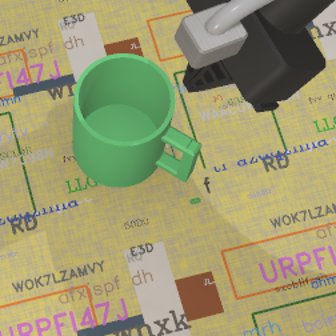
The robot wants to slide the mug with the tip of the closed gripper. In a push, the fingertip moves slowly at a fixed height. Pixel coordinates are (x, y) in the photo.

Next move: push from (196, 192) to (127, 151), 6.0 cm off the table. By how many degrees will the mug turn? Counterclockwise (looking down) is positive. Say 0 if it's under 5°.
-7
